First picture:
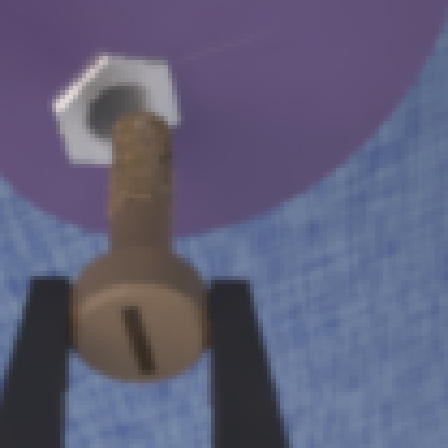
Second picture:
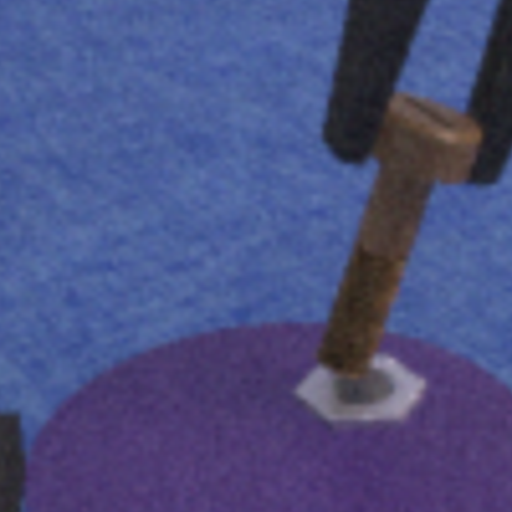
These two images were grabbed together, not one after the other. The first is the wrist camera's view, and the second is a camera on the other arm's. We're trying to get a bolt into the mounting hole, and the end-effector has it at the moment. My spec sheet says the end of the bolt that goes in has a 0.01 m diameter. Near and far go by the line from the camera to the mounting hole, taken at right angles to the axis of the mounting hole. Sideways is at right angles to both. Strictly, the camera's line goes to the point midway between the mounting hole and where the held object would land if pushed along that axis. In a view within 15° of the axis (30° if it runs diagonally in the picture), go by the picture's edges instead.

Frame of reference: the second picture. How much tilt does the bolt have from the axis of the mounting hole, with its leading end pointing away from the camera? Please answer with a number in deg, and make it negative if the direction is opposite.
-8
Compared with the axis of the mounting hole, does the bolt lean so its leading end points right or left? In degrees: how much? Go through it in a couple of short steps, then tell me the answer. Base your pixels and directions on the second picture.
Leading end at (341, 364)
30 mm back along its center line: (396, 206)
If it were straight, that would be at (338, 208)
The difference has a component of 58.3 px right
At about 6.14 px/mm, that's 58.3 / 6.14 = 9.5 mm
Its rear end leans asin(9.5 / 30) = 18° that way, so its leading end points left
=> 18 degrees left
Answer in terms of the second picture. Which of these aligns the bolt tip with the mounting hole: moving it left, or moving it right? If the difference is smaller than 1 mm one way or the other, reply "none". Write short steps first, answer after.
Leading end at (341, 364), mounting hole at (360, 385)
Gap along the axis ≈ 3.6 mm
Pushed straight in, it lands at (342, 382)
Its miss has a component of 18.1 px left
Scale that way ≈ 5.83 px/mm
Offset = 18.1 / 5.83 = 3.1 mm
=> right
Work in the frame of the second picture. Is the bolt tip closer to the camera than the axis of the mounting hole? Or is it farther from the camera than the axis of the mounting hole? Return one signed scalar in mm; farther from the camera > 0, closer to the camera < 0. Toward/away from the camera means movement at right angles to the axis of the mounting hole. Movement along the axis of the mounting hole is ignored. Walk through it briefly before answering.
The second picture: leading end at (341, 364), mounting hole at (360, 385)
The first picture: leading end at (142, 134), mounting hole at (120, 115)
Let g be the gap along the axis, d the offset away from the second picture's camera, and s the offset to the right in the second picture
s ≈ -3.1 mm
In the second picture it looks 3.5 mm out along the axis: 0.84 g + 0.54 d = 3.5
In the first picture it looks 1.5 mm across the axis (right is positive): -0.73 d - 0.69 s = 1.5
Solving: g = 3.6 mm, d = 0.9 mm
=> 0.9
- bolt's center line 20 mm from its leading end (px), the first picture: (141, 212)
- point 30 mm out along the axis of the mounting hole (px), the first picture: (186, 226)
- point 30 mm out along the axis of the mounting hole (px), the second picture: (357, 230)
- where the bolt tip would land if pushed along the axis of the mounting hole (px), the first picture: (135, 122)
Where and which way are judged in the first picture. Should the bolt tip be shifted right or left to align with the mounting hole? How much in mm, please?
1.4 mm left
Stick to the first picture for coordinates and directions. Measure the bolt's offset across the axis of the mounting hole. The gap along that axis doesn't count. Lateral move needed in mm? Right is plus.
-1.4 mm
